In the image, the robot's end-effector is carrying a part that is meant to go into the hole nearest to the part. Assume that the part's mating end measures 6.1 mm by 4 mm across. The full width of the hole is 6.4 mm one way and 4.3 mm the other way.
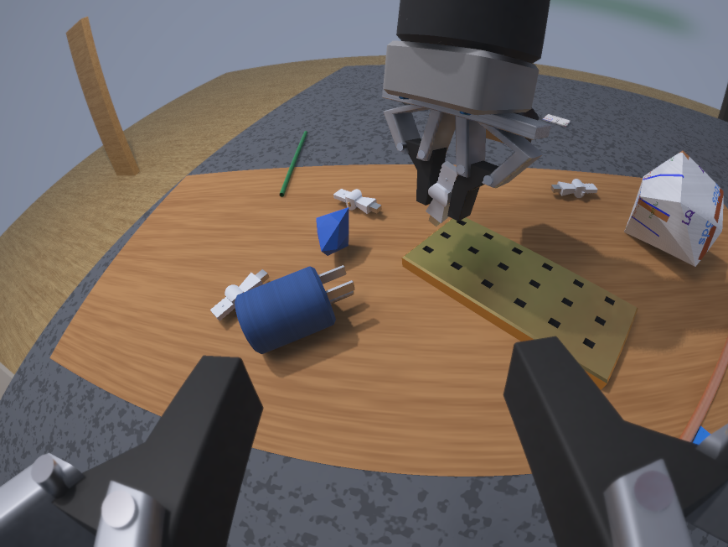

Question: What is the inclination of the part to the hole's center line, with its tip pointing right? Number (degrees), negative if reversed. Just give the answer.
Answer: -11

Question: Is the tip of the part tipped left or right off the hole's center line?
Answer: Left

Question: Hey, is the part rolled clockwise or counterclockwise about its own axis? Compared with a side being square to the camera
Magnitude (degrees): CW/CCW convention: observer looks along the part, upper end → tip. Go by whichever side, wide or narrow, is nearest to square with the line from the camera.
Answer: Unclear from this view: somewhere between 56° clockwise and 21° clockwise. I'd look again from closer, or from another side.

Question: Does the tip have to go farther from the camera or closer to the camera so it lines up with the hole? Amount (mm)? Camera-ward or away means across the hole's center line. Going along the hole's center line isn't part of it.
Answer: 1.7 mm closer

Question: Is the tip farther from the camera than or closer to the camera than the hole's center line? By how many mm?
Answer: 1.7 mm farther

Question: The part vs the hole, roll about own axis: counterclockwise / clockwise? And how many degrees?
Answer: Hard to tell from this view: somewhere between 30° clockwise and 5° counterclockwise. A closer look or another angle would help.

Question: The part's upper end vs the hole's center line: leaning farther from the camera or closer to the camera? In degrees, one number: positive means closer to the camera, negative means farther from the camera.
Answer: 12

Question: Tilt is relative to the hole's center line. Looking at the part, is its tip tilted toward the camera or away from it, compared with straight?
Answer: away

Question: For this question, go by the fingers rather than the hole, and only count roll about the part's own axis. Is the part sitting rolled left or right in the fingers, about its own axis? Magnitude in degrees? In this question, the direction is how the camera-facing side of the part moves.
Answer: Can't tell exactly from this view: probably between 24° left and 12° right. I'd look again from closer, or from another side.
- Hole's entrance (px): (428, 249)
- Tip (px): (434, 222)
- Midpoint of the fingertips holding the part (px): (442, 207)
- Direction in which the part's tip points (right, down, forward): [-0.13, 0.58, 0.81]
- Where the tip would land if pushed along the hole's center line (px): (434, 247)
